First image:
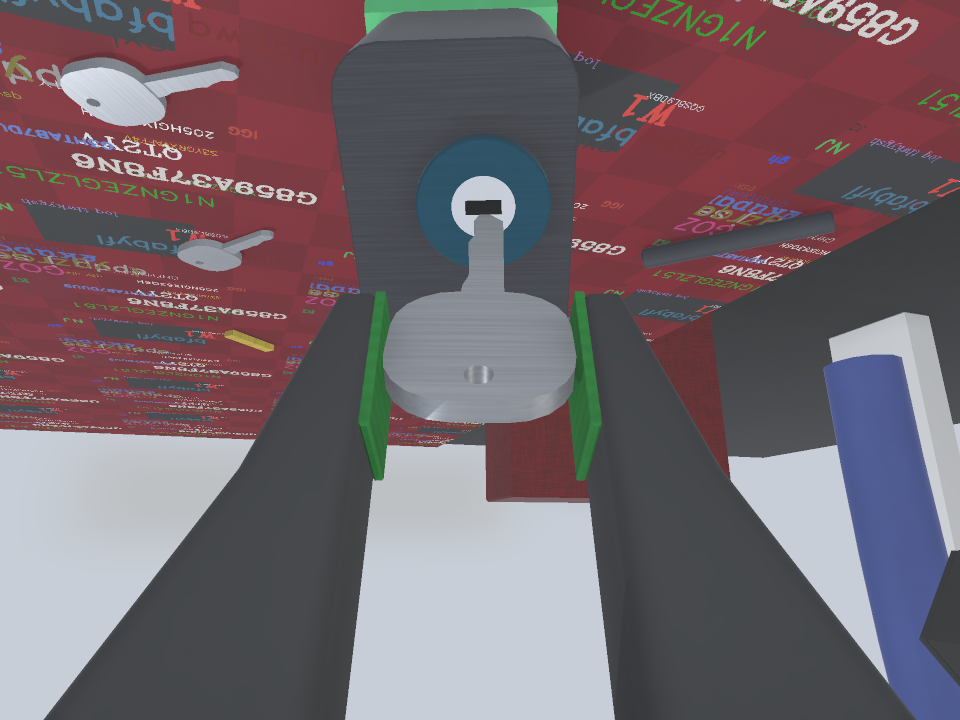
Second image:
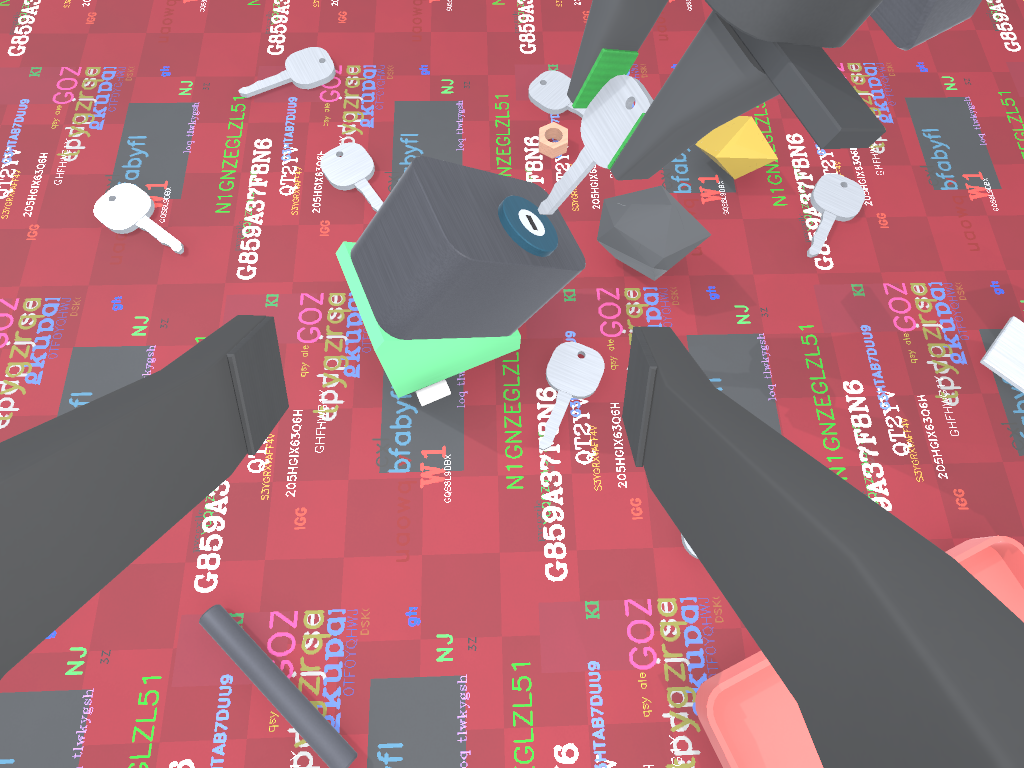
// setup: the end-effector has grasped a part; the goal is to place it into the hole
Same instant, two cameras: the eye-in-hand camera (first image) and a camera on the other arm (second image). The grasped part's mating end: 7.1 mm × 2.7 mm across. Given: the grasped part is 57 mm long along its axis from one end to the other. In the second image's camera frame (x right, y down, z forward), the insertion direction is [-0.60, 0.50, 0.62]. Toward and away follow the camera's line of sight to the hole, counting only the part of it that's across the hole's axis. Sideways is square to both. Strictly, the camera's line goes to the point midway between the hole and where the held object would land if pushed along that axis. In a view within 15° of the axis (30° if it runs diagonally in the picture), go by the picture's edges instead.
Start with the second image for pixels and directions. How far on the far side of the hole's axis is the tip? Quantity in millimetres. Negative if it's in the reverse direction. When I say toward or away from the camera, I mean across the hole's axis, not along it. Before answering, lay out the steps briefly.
The second image: tip at (541, 212), hole at (531, 222)
The first image: tip at (484, 221), hole at (483, 207)
Let g be the gap along the axis, d the offset away from the second image's camera, and s the offset to the right in the second image
s ≈ 0.0 mm
In the second image it looks 5.2 mm out along the axis: 0.89 g + 0.46 d = 5.2
In the first image it looks 2.6 mm out along the axis: 0.35 g - 0.76 d - 0.54 s = 2.6
Solving: g = 6.1 mm, d = -0.6 mm
So: -0.6
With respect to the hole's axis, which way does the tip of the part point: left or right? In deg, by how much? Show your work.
Tip at (541, 212)
50 mm back along its center line: (630, 107)
If it were straight, that would be at (636, 111)
The difference has a component of 6.4 px left
At about 3.05 px/mm, that's 6.4 / 3.05 = 2.1 mm
Its back end leans asin(2.1 / 50) = 2° that way, so its tip points right
So: Right, 2°
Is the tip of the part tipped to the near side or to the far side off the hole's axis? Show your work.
Tip at (541, 212)
50 mm back along its center line: (630, 107)
If it were straight, that would be at (636, 111)
The difference has a component of 1.3 px to the near side
At about 0.82 px/mm, that's 1.3 / 0.82 = 1.6 mm
Its back end leans asin(1.6 / 50) = 2° that way, so its tip points to the far side
So: Far side
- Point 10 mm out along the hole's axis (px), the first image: (483, 226)
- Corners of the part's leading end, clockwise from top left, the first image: (479, 214), (490, 214), (490, 227), (479, 227)
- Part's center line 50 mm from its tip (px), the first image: (478, 378)
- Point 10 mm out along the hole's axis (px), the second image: (548, 205)
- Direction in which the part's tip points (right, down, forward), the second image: [-0.56, 0.51, 0.65]
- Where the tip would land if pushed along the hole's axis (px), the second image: (531, 223)
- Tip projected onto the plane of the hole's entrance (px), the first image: (484, 209)
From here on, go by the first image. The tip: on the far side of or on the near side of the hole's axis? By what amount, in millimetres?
Far side, 0.5 mm
